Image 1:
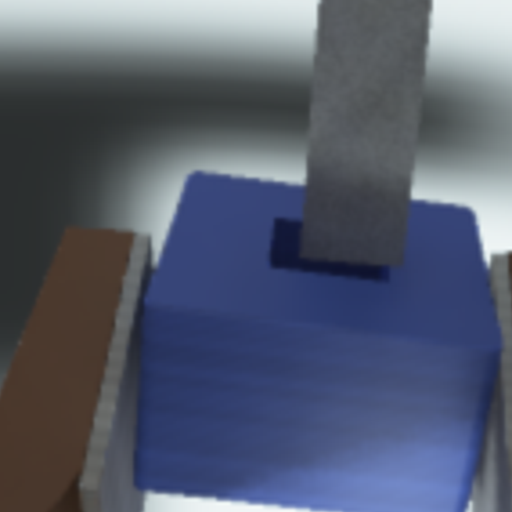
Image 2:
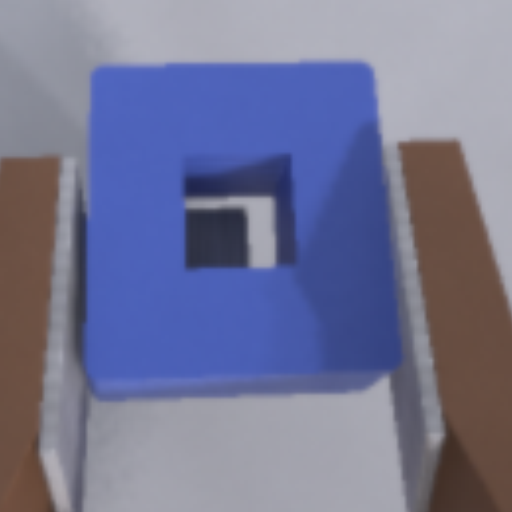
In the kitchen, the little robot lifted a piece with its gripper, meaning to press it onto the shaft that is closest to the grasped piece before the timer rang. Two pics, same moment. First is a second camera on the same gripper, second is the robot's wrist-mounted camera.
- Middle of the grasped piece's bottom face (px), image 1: [329, 248]
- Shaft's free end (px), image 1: [352, 240]
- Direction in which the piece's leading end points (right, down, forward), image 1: [0.14, -0.89, -0.44]
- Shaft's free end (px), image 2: [208, 250]
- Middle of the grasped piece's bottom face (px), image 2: [226, 248]
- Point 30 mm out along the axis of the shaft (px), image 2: [210, 167]
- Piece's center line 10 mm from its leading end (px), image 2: [234, 224]
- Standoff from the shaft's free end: 0.8 mm
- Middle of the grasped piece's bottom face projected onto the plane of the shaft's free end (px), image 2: [226, 250]
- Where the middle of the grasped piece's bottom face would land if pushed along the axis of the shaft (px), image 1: [330, 239]
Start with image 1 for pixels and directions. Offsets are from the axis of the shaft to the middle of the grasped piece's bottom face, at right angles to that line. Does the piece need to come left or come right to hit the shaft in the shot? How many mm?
Right, 1.7 mm
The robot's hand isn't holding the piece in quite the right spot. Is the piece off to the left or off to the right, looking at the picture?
It's off to the left.
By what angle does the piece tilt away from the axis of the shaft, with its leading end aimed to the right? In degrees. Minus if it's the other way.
2.9
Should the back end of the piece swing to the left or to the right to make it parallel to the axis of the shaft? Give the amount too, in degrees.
2.9° right
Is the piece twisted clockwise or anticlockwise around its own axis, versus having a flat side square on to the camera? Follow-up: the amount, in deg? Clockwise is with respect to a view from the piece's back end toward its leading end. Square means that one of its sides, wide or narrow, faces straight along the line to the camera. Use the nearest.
2.1° clockwise
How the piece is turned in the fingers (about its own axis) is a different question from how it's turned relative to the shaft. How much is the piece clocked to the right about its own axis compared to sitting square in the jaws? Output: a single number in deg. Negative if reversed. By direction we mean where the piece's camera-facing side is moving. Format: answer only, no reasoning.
0.0
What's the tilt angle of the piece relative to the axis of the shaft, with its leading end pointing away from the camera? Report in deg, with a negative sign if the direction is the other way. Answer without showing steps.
0.2
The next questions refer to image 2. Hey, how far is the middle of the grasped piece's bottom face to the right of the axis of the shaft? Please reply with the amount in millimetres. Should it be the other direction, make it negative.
1.7
